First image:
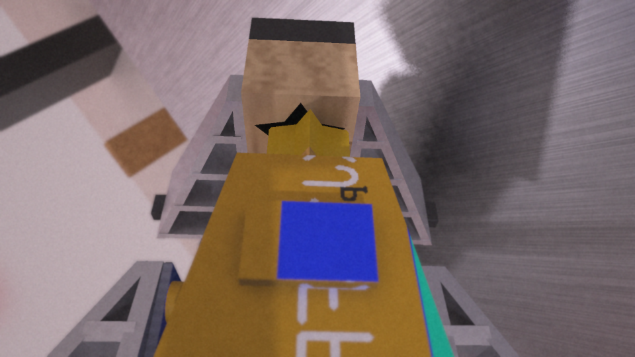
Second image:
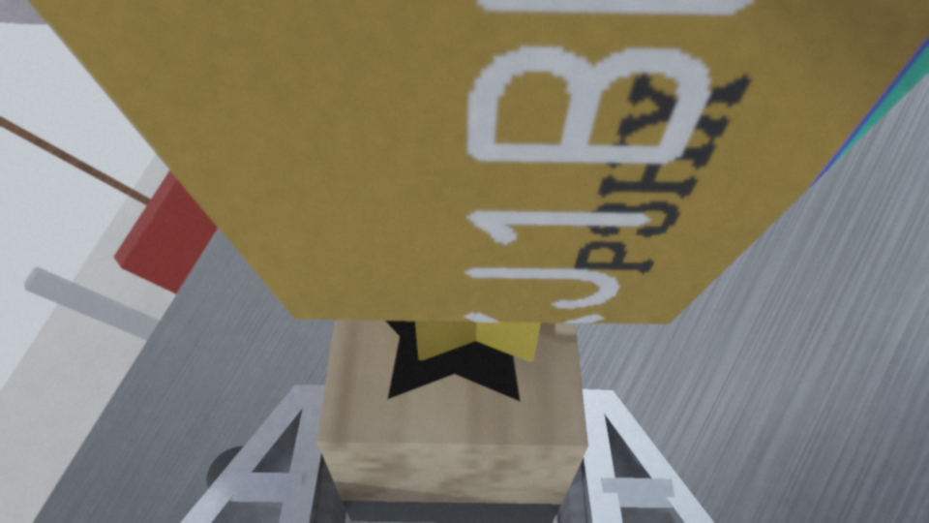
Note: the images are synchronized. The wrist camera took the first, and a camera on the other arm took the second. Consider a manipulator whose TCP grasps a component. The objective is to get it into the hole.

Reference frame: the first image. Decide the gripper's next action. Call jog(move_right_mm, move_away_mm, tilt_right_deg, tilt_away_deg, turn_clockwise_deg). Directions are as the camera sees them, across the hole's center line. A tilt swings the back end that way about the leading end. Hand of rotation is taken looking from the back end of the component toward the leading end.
jog(-2.3, 1.8, 0, 1, 0)
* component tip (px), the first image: (308, 137)
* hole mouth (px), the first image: (299, 136)
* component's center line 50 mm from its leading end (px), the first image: (303, 338)
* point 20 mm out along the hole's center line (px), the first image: (297, 201)
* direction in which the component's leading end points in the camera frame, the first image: [0.00, -0.79, 0.61]
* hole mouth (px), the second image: (455, 321)
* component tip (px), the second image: (475, 299)
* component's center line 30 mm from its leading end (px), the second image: (485, 81)
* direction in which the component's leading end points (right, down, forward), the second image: [-0.01, 0.61, 0.79]
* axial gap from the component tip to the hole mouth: 1.8 mm
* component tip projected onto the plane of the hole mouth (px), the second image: (475, 308)
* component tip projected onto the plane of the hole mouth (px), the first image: (308, 131)
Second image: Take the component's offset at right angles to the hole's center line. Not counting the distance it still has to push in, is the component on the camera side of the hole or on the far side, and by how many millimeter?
On the far side, 1.9 mm.
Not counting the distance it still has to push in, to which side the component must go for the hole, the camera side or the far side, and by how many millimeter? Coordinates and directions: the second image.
To the camera side, 1.9 mm.
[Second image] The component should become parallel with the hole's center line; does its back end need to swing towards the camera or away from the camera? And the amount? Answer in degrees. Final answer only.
towards, 1.3°
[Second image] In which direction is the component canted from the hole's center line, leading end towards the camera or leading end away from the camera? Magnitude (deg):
towards, 1.3°
